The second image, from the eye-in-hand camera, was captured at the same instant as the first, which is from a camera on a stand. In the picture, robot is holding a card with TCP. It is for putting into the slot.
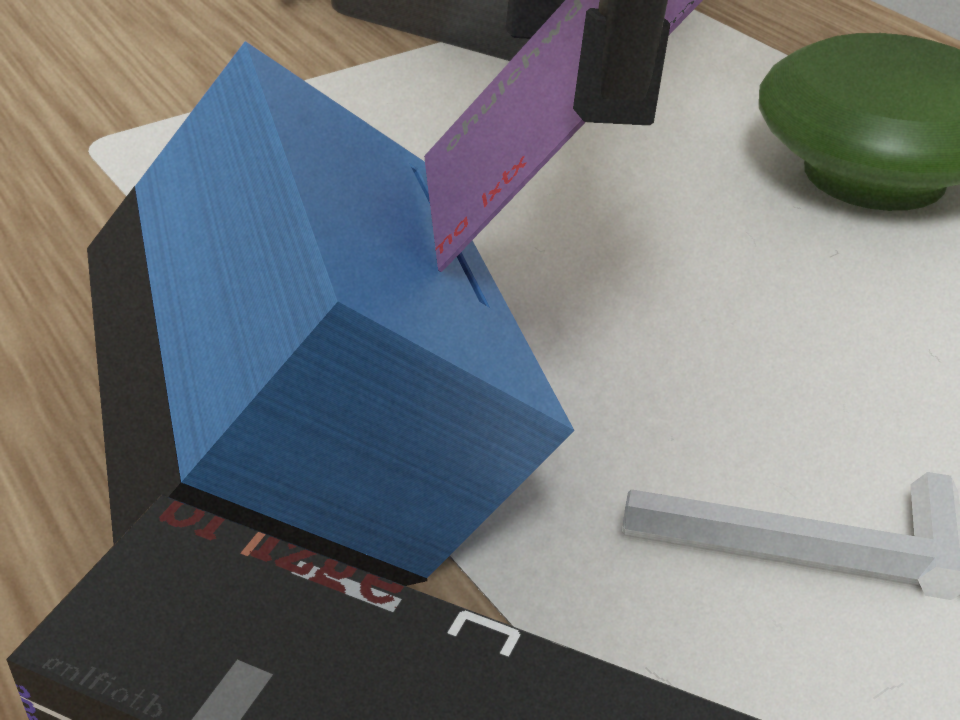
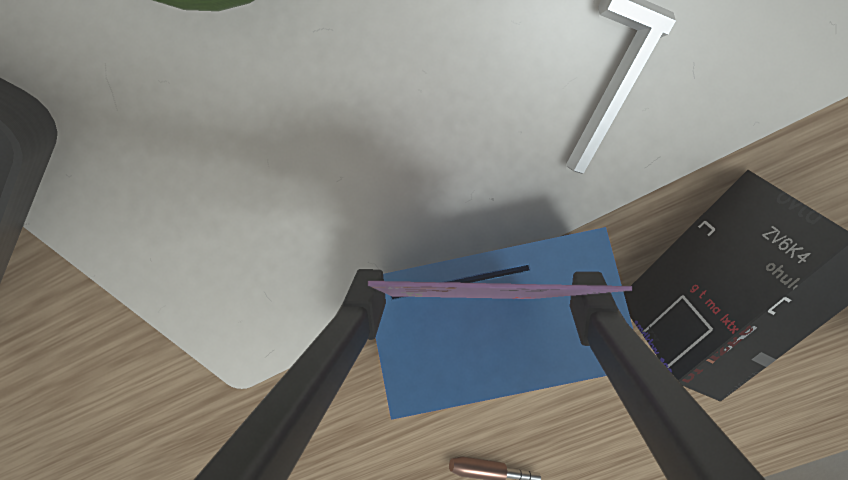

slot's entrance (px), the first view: [446, 229]
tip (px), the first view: [431, 209]
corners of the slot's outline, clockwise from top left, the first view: [410, 164], [417, 169], [488, 306], [480, 301]
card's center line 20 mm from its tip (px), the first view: [495, 141]
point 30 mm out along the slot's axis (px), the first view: [540, 123]
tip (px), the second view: [461, 296]
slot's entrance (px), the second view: [460, 281]
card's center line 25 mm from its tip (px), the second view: [468, 294]
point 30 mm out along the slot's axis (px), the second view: [462, 277]
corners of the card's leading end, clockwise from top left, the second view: [395, 294], [527, 296], [527, 298], [395, 296]
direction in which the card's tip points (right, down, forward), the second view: [-0.01, 0.15, 0.99]
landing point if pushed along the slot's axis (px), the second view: [461, 296]
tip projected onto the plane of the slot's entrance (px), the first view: [426, 215]
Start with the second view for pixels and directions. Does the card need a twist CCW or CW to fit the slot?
It needs a 12.7° twist CCW.
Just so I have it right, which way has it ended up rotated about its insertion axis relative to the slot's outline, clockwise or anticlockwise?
Clockwise
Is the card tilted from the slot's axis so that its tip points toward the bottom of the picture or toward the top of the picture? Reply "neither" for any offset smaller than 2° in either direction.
neither
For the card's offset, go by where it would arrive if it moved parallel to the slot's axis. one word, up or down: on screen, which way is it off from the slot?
down
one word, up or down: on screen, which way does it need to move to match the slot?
up
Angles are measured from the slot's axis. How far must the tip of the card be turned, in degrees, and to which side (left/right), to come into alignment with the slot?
3.5 degrees, right
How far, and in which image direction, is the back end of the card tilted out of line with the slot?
3.5° to the right
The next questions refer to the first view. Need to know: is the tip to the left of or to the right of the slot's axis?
left
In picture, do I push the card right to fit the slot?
Yes
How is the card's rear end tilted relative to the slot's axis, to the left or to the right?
right
